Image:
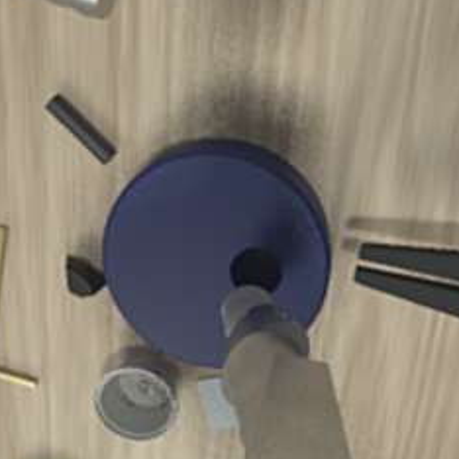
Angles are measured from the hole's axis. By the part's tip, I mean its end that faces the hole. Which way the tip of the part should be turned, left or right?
It should be turned to the right.
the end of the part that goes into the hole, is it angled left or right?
left
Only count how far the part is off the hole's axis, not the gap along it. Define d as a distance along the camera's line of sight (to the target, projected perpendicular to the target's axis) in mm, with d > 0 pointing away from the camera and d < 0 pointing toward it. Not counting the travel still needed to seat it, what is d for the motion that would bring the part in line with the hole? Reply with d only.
-6.6
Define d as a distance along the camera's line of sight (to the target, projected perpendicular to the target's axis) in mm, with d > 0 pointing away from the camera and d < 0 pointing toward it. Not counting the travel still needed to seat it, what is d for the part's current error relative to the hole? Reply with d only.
6.6
